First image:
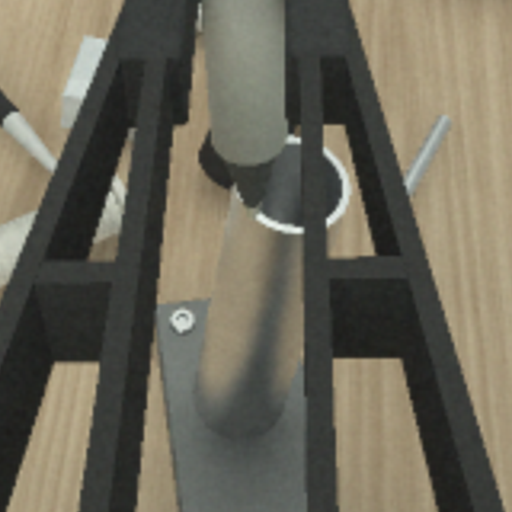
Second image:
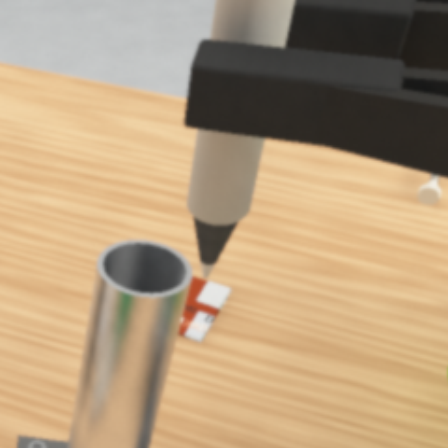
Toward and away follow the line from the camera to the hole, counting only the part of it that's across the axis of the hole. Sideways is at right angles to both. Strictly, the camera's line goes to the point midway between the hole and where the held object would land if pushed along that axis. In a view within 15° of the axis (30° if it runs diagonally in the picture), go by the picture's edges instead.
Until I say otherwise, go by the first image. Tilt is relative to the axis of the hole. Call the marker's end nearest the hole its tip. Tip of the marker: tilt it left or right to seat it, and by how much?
Left by 10°
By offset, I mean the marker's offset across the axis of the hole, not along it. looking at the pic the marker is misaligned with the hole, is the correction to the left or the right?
to the right
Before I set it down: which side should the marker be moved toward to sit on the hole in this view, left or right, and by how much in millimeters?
Right, 5 millimeters
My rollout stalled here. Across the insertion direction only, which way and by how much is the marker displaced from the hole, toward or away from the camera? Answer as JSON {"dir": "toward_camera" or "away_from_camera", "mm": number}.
{"dir": "toward_camera", "mm": 14}
